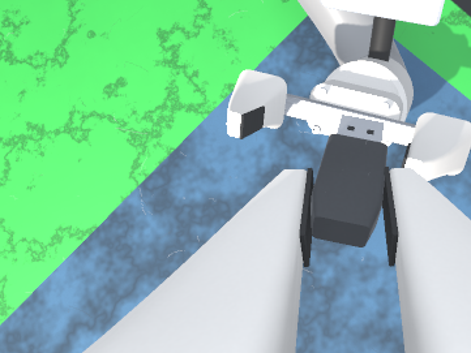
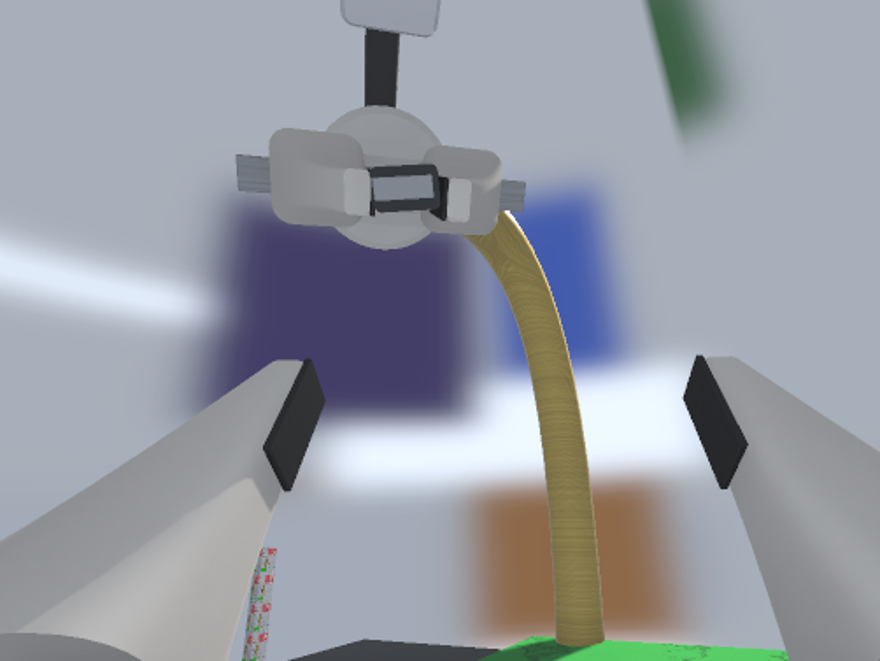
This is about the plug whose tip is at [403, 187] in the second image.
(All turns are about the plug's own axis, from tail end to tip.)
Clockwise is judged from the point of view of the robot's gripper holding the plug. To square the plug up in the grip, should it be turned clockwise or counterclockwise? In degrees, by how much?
8° counterclockwise
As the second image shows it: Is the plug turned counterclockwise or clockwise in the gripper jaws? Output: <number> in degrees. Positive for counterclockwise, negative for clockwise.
8
